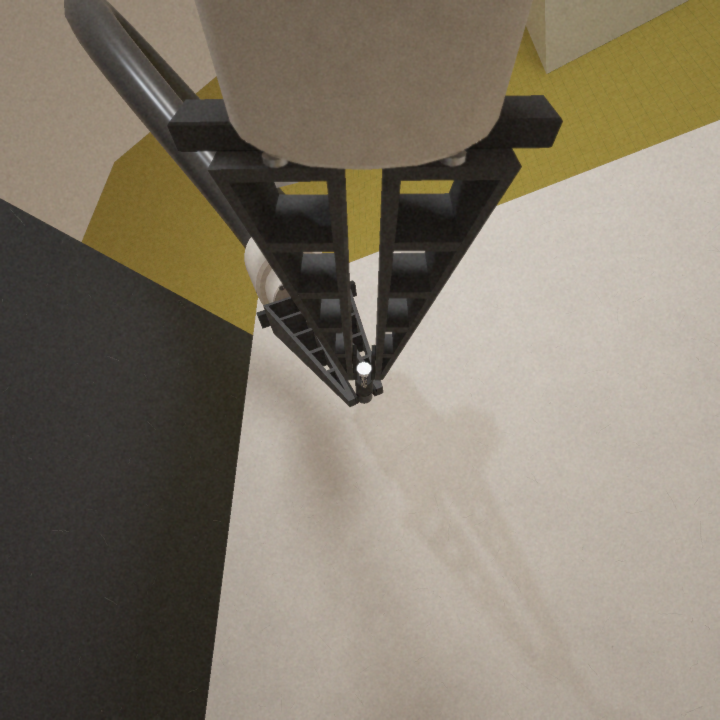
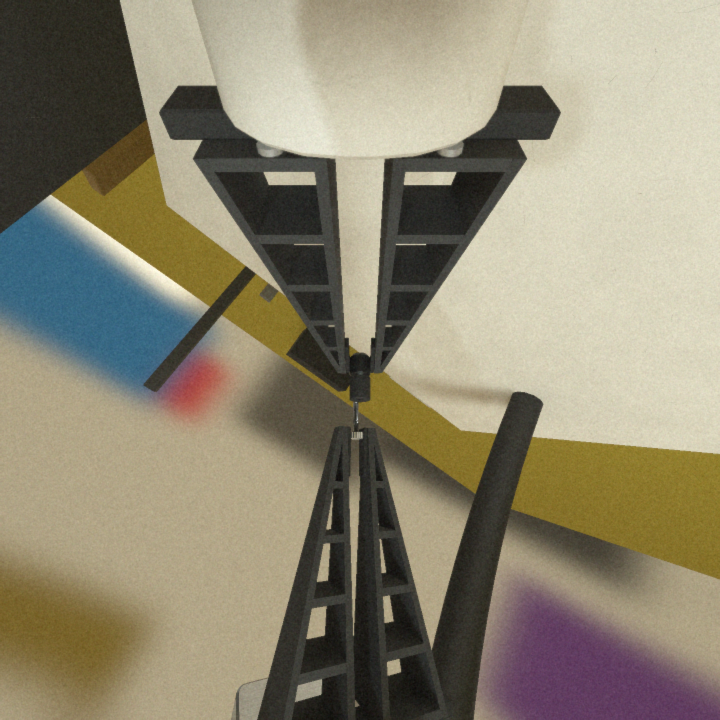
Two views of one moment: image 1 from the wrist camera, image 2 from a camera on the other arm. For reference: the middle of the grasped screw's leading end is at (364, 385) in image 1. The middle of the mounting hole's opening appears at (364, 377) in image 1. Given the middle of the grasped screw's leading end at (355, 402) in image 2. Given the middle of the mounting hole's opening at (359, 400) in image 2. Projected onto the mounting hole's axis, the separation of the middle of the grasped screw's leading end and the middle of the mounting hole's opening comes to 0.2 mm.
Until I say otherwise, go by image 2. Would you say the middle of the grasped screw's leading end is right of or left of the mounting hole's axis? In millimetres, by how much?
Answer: left, 2 mm
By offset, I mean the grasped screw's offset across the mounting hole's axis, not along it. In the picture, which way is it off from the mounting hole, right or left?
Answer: left
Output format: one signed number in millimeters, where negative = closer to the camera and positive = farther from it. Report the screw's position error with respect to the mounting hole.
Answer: 5
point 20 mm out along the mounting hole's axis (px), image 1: (364, 358)
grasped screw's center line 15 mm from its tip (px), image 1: (364, 371)
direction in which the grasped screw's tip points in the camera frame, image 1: [0.01, 0.55, 0.83]
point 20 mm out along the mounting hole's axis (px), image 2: (359, 441)
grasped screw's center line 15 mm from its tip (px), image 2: (355, 432)
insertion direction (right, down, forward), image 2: [0.00, -0.94, 0.33]
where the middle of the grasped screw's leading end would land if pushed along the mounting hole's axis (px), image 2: (355, 402)
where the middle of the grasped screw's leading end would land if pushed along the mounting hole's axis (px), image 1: (364, 385)
